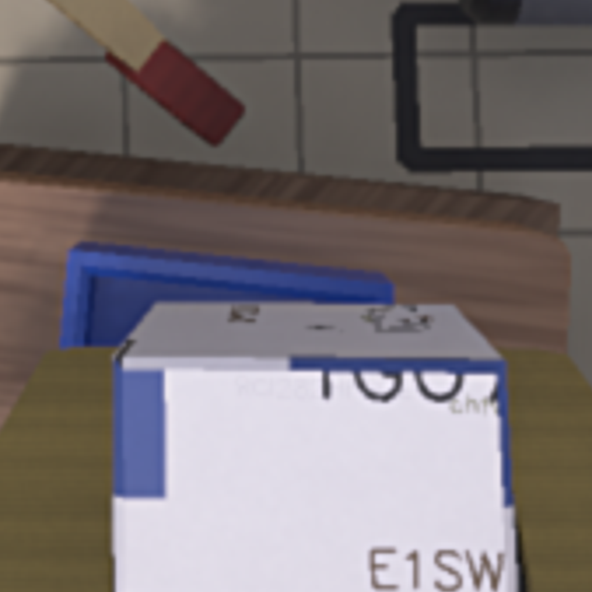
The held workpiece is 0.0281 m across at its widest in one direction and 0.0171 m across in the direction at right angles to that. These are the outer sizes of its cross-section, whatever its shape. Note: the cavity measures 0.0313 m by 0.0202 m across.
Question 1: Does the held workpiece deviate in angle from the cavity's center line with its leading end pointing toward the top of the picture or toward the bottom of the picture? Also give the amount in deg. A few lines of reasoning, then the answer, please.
Leading end at (305, 395)
30 mm back along its center line: (308, 461)
If it were straight, that would be at (323, 464)
The difference has a component of 2.3 px toward the top of the picture
At about 13.78 px/mm, that's 2.3 / 13.78 = 0.2 mm
Its rear end leans asin(0.2 / 30) = 0° that way
Answer: 0°
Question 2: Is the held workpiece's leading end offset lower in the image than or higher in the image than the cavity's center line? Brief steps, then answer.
Leading end at (305, 395), cavity at (220, 384)
Gap along the axis ≈ 22.9 mm
Pushed straight in, it lands at (296, 358)
Its miss has a component of 26.6 px toward the top of the picture
Scale that way ≈ 9.39 px/mm
Offset = 26.6 / 9.39 = 2.8 mm
Answer: Higher
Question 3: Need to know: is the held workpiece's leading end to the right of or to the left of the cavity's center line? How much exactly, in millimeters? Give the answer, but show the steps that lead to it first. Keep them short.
Leading end at (305, 395), cavity at (220, 384)
Gap along the axis ≈ 22.9 mm
Pushed straight in, it lands at (296, 358)
Its miss has a component of 76.4 px right
Scale that way ≈ 9.09 px/mm
Offset = 76.4 / 9.09 = 8.4 mm
Answer: 8.4 mm right
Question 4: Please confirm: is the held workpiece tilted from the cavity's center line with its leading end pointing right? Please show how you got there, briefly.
Leading end at (305, 395)
30 mm back along its center line: (308, 461)
If it were straight, that would be at (323, 464)
The difference has a component of 14.7 px left
At about 13.26 px/mm, that's 14.7 / 13.26 = 1.1 mm
Its rear end leans asin(1.1 / 30) = 2° that way, so its leading end points right
Answer: Yes
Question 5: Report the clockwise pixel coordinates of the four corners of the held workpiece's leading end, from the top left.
(165, 310), (443, 312), (451, 483), (168, 477)
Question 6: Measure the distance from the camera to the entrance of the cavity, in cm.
17.7 cm
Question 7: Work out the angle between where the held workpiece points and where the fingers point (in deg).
48
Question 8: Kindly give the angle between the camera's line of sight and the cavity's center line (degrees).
9
